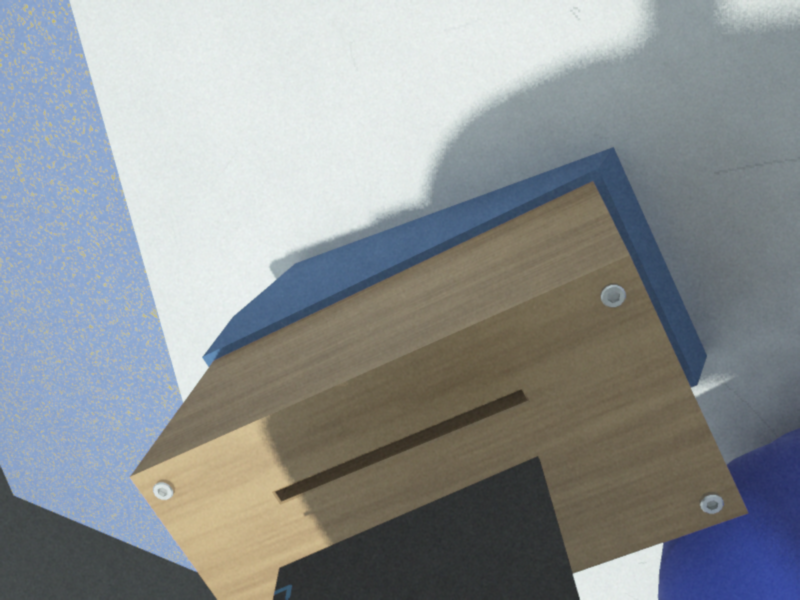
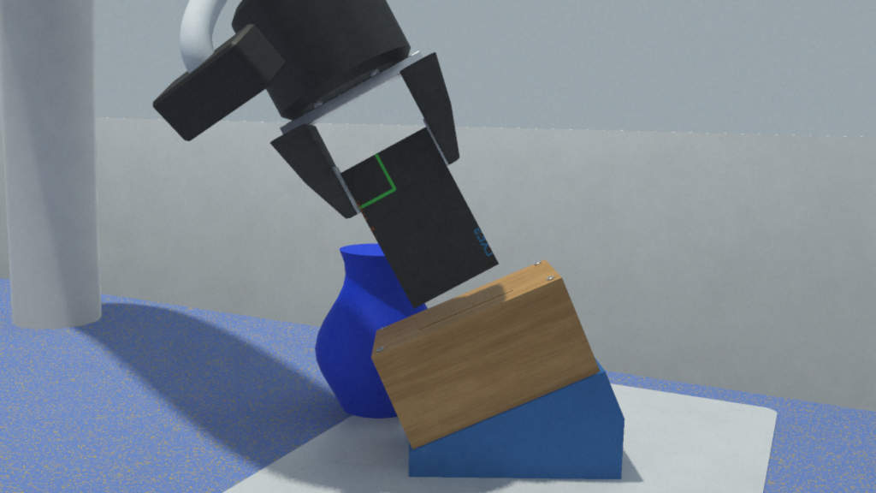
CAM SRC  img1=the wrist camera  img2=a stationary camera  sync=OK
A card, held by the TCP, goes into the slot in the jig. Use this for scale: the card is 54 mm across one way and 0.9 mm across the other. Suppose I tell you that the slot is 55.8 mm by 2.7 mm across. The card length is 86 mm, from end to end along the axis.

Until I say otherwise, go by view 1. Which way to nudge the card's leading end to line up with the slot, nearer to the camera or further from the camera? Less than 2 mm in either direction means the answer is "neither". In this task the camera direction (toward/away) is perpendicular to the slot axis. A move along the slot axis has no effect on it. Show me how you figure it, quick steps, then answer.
View 1: tip at (405, 514), slot at (395, 449)
View 2: tip at (456, 286), slot at (465, 309)
Let g be the gap along the axis, d the offset away from view 1's camera, and s the offset to the right in view 1
s ≈ 4.1 mm
In view 1 it looks 11.4 mm out along the axis: 0.53 g + 0.85 d - 0.02 s = 11.4
In view 2 it looks 14.0 mm out along the axis: 0.97 g + 0.18 d + 0.14 s = 14.0
Solving: g = 12.8 mm, d = 5.5 mm
Answer: nearer
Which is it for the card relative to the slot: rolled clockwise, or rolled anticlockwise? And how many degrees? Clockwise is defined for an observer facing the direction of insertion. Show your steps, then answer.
Across its tip, its midline runs from (286, 565) to (531, 460)
Matched to the slot, that would run from (287, 567) to (530, 458)
So it's rolled about 1° clockwise
Answer: clockwise, 1°
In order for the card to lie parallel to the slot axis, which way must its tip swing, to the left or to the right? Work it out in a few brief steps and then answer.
Tip at (405, 514)
20 mm back along its center line: (406, 588)
If it were straight, that would be at (394, 588)
The difference has a component of 12.4 px to the right
At about 6.12 px/mm, that's 12.4 / 6.12 = 2.0 mm
Its rear end leans asin(2.0 / 20) = 6° that way, so its tip points to the left
Answer: right
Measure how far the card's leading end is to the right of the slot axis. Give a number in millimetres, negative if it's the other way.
4.1
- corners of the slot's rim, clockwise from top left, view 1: (274, 492), (521, 390), (527, 401), (280, 502)
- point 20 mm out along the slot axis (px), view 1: (383, 509)
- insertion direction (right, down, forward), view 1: [0.10, -0.36, 0.93]
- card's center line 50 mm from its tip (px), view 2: (413, 207)
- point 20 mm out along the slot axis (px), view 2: (451, 277)
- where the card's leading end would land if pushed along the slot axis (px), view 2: (465, 307)
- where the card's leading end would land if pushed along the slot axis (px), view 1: (411, 475)
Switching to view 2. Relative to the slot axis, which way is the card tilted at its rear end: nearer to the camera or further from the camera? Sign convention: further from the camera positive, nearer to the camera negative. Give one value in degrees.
3
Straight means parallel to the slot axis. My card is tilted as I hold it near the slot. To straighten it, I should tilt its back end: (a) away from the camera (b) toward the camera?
b
